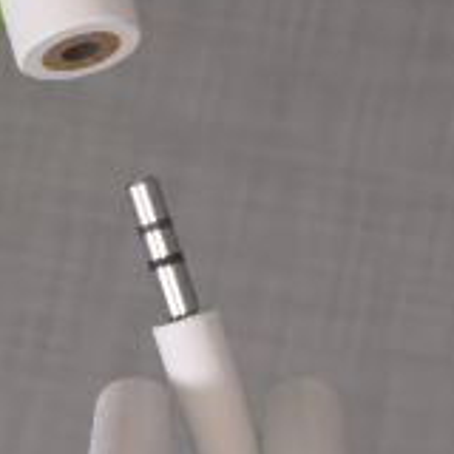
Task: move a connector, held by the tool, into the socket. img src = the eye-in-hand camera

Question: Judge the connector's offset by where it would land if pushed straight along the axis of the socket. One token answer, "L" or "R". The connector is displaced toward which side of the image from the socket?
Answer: R

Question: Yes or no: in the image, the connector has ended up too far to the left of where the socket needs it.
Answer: No

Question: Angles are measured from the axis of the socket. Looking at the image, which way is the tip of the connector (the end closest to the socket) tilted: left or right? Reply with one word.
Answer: left

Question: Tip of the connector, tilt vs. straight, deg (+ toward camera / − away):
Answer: 17°

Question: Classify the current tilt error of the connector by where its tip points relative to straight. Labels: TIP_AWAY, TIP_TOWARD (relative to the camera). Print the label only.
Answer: TIP_TOWARD
